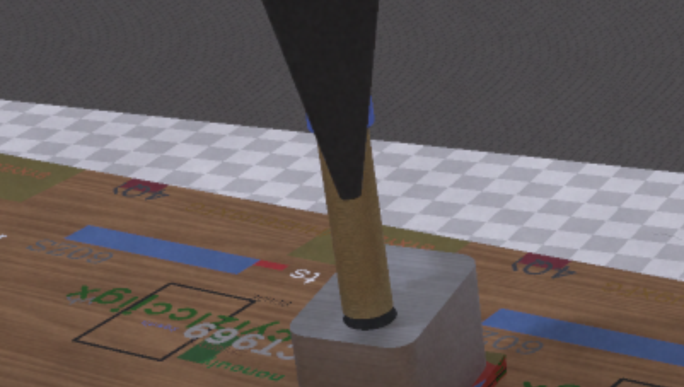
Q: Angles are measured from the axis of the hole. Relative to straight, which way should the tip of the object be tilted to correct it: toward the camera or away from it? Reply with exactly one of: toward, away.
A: away
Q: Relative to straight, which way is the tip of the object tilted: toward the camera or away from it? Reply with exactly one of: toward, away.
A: toward
